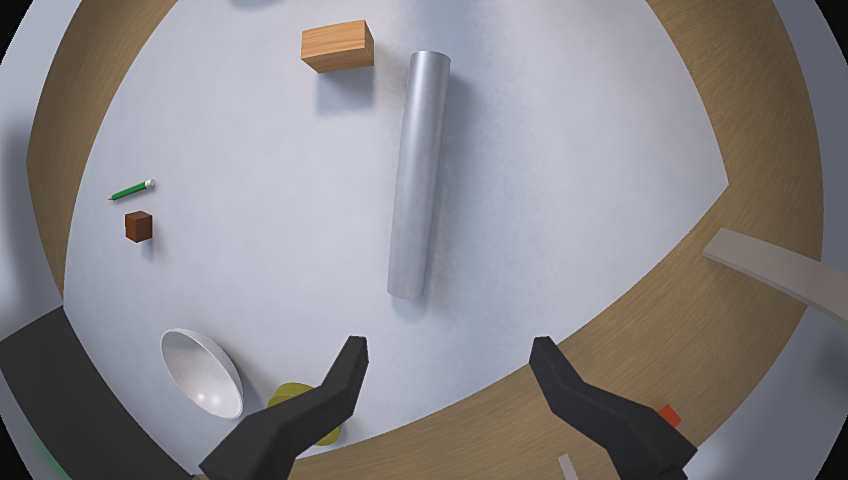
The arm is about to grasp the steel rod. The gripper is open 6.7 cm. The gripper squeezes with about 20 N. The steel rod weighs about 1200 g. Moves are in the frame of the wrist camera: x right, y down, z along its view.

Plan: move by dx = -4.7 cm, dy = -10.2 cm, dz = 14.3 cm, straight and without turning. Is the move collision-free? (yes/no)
no

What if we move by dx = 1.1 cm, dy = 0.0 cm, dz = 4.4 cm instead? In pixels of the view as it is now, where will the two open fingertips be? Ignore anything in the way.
[402, 321] and [522, 321]

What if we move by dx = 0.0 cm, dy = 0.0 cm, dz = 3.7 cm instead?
[381, 324] and [506, 325]
